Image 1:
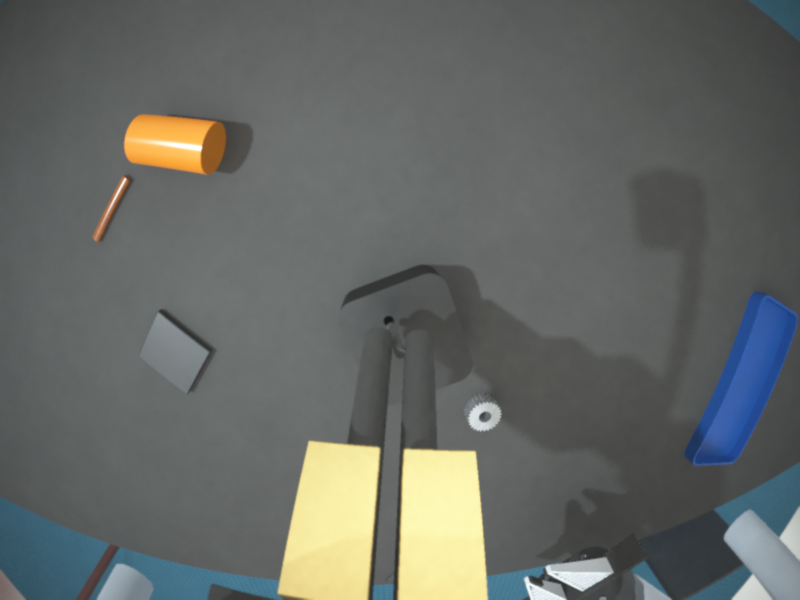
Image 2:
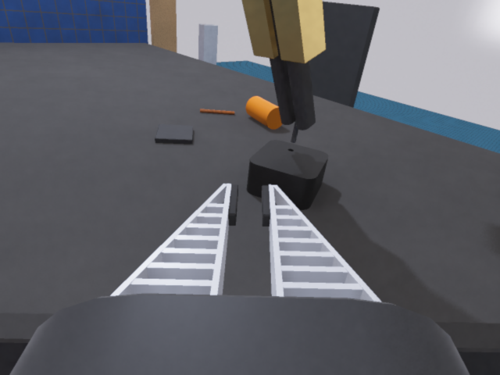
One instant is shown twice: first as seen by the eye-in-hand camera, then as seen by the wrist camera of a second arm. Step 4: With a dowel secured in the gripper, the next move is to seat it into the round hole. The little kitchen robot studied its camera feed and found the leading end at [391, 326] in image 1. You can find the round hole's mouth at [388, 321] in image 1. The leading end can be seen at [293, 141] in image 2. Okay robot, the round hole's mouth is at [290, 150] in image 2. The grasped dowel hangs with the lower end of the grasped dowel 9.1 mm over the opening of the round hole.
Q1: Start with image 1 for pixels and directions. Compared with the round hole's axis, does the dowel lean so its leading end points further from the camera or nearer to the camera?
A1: Nearer
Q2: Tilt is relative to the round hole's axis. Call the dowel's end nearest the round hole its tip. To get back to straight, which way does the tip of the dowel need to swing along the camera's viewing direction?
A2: Away from the camera
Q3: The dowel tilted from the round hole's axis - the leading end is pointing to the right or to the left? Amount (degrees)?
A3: 5° left
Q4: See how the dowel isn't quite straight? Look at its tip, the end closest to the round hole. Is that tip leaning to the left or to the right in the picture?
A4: Left
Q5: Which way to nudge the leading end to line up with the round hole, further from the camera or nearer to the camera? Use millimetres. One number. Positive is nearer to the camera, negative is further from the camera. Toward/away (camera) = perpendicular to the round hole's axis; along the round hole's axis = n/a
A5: 0
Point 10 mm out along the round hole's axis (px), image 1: [389, 327]
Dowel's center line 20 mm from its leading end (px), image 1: [396, 343]
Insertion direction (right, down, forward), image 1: [-0.07, -0.26, 0.96]
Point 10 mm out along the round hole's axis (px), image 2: [292, 140]
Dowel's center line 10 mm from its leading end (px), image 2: [295, 132]
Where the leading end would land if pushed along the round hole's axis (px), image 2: [291, 150]
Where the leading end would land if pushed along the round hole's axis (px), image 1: [390, 321]
